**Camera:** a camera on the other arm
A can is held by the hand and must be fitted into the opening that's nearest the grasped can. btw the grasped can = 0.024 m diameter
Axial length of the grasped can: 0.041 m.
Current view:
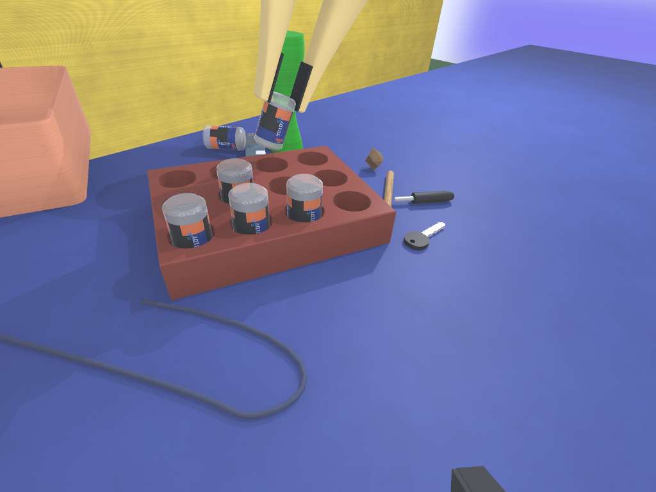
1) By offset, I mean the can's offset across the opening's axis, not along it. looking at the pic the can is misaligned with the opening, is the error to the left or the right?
to the left
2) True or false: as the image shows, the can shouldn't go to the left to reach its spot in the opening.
True
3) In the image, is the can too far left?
Yes
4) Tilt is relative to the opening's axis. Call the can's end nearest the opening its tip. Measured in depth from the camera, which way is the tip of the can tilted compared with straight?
Toward the camera
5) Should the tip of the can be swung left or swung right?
It should be swung right.
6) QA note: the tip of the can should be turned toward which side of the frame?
Right
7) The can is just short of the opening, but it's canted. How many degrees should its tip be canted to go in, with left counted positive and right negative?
-20°
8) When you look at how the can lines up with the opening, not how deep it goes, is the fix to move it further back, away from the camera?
No
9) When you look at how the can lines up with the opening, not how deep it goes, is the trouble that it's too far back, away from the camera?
Yes
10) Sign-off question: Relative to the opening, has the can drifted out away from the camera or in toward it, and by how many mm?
Out away from the camera, 6.9 mm
